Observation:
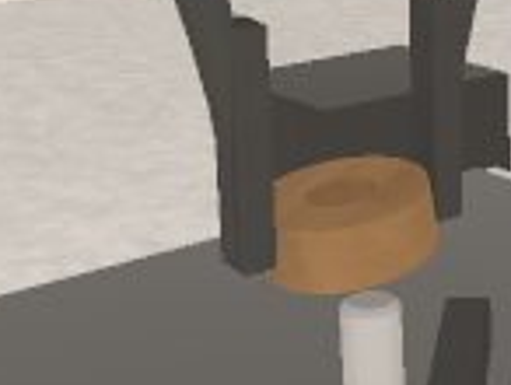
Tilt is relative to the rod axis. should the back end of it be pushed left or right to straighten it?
right

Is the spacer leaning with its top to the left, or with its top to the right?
Top to the left

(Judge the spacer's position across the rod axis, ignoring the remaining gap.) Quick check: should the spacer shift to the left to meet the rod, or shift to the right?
It should shift to the right.

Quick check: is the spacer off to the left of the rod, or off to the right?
It's off to the left.

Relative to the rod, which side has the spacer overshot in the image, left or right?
Left

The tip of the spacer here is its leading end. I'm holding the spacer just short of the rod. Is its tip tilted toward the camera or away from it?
Away from the camera.
